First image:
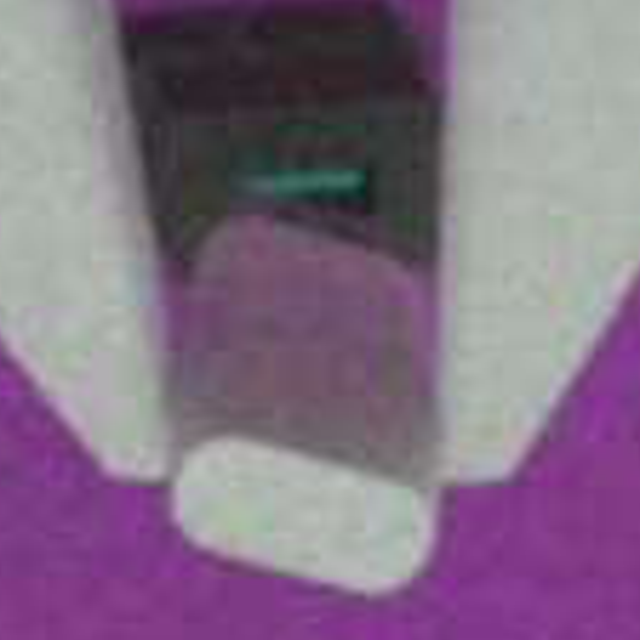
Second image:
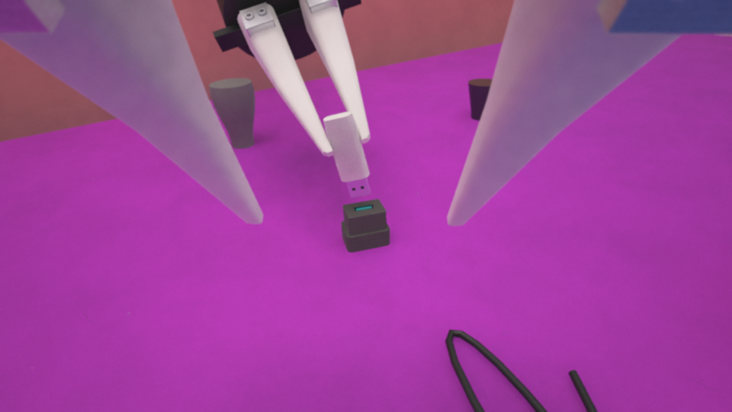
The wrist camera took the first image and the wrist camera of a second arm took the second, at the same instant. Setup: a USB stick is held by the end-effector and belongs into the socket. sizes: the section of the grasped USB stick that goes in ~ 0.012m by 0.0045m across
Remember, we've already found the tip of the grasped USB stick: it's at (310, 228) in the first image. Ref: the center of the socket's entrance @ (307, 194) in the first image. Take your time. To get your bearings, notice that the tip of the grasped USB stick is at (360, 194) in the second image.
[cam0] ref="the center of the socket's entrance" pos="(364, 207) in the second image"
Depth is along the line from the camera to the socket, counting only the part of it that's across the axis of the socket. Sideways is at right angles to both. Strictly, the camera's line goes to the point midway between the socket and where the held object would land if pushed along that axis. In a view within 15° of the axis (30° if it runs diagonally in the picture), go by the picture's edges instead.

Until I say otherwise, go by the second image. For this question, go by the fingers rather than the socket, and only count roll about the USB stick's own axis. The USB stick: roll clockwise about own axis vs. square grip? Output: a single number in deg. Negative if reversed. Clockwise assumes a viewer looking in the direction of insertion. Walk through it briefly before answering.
Across its tip, its midline runs from (351, 196) to (370, 192)
Square in the fingers, that would run from (351, 198) to (370, 191)
So it's rolled about 19° clockwise
Final answer: 19

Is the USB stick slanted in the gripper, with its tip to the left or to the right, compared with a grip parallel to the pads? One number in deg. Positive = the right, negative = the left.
-2

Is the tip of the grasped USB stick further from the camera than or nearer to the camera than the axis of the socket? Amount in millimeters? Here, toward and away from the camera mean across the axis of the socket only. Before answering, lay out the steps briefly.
The second image: tip at (360, 194), socket at (364, 207)
The first image: tip at (310, 228), socket at (307, 194)
Let g be the gap along the axis, d the offset away from the second image's camera, and s the offset to the right in the second image
s ≈ -1.6 mm
In the second image it looks 7.9 mm out along the axis: 0.86 g + 0.51 d = 7.9
In the first image it looks 2.6 mm out along the axis: 0.42 g - 0.72 d + 0.56 s = 2.6
Solving: g = 9.0 mm, d = 0.4 mm
Final answer: Further, 0.4 mm

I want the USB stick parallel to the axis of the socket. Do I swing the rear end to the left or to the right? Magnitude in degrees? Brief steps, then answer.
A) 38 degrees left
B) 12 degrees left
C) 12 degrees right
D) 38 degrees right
Tip at (360, 194)
30 mm back along its center line: (347, 149)
If it were straight, that would be at (358, 148)
The difference has a component of 11.0 px to the left
At about 1.78 px/mm, that's 11.0 / 1.78 = 6.2 mm
Its rear end leans asin(6.2 / 30) = 12° that way, so its tip points to the right
Final answer: C

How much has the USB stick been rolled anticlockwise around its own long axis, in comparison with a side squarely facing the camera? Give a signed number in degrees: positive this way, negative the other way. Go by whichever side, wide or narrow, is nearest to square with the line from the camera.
-12

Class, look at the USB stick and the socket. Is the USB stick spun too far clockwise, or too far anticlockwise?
clockwise

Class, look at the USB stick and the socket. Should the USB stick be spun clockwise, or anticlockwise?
anticlockwise
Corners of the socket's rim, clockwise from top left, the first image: (235, 174), (378, 162), (377, 214), (237, 226)
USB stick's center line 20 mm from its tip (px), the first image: (308, 322)
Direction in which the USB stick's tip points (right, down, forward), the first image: [-0.02, -0.42, 0.91]
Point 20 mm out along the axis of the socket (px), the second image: (362, 178)
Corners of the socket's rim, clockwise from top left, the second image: (353, 207), (372, 204), (375, 208), (355, 211)
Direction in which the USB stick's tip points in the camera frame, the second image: [0.25, 0.83, 0.50]
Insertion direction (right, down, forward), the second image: [0.04, 0.86, 0.51]
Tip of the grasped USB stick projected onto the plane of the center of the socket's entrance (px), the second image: (361, 207)
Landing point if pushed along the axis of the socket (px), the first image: (290, 188)

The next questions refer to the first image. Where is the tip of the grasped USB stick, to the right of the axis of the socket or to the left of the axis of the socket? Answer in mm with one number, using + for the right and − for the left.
-1.1

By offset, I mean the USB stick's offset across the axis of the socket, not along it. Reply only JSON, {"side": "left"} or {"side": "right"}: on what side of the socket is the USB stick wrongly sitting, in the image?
{"side": "left"}
